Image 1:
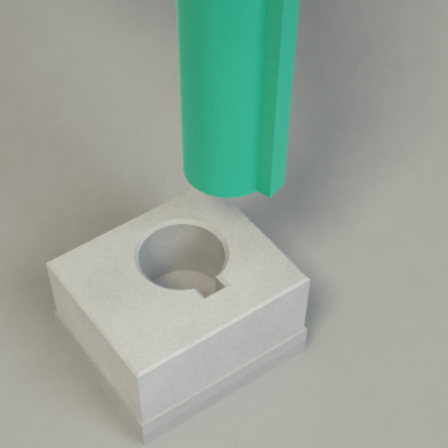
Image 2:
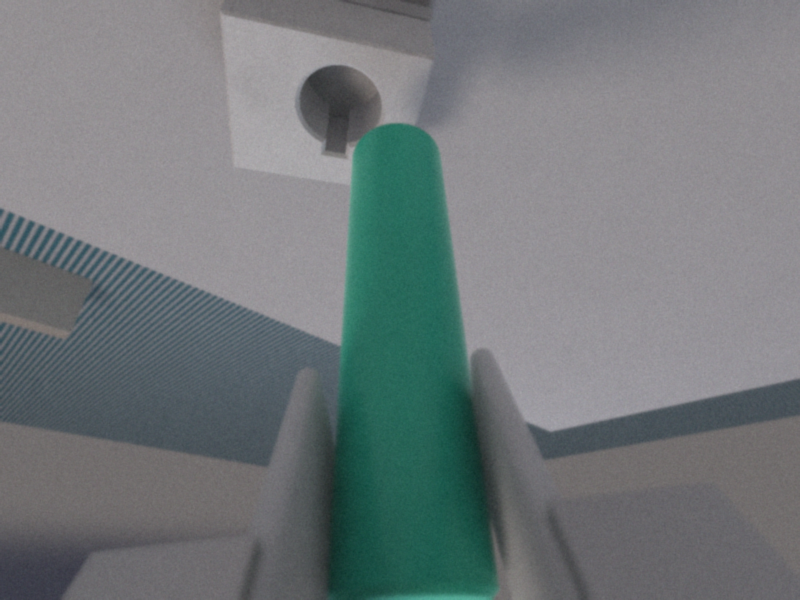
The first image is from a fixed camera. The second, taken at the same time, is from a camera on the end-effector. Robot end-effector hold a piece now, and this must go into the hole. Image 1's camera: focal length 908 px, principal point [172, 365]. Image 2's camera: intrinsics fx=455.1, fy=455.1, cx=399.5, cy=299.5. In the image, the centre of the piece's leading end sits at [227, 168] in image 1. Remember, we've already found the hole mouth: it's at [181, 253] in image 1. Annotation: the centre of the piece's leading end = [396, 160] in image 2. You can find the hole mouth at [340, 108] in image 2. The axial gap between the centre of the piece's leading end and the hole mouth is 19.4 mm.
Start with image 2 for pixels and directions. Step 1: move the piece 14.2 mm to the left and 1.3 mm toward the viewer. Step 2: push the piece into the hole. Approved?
Not yet. Turn the piece 17° clockwise, as seen from its tail end. Then make that move, and slide it straight in.
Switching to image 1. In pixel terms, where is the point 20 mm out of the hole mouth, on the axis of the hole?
[178, 194]
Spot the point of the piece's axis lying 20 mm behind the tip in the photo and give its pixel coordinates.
[228, 99]
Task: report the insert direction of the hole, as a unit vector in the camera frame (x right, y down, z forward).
[0.04, 0.57, 0.82]
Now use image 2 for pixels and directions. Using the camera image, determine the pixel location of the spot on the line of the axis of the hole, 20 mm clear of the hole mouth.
[336, 154]
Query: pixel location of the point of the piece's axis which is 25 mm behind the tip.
[399, 234]
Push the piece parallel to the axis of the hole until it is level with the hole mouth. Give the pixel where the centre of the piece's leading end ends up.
[394, 116]
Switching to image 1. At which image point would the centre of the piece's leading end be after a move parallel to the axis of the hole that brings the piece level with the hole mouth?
[226, 226]
